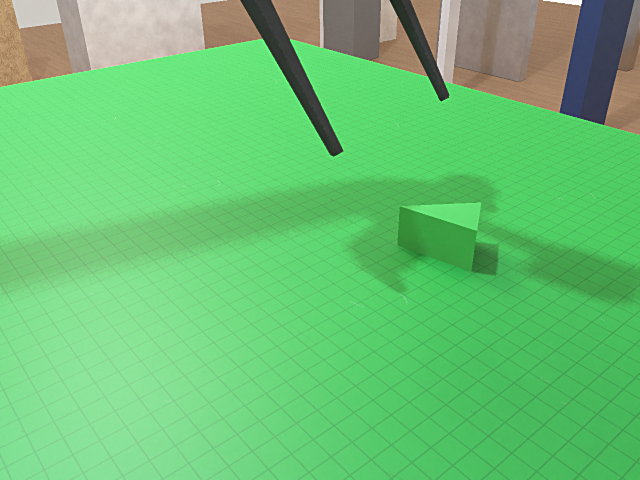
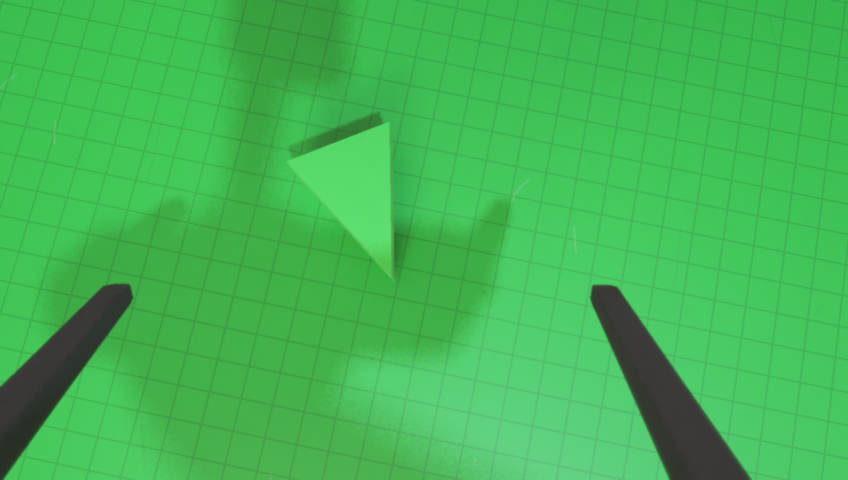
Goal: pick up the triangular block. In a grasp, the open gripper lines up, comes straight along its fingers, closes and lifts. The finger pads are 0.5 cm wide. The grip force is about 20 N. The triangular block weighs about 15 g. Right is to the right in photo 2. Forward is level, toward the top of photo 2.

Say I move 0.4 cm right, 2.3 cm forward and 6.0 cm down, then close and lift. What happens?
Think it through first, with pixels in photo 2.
Open fingertips: [237, 229] and [548, 230]
Their height above the table: 0.9 cm
Way in: clear.
The fingers overlap it by 2.1 cm from their tips.
Width at the pads: 1.5 cm
Once gripped, the pads press on it about 20° from head-on.
Weight: about 15 g
Center of mass: [359, 194]
The pads can hold that.
Answer: It's held firmly, and lifts cleanly.

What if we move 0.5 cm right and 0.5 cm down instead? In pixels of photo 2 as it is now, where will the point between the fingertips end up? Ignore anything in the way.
[387, 293]

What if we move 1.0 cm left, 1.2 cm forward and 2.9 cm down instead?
[333, 251]

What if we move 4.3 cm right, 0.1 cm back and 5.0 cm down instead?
[525, 304]
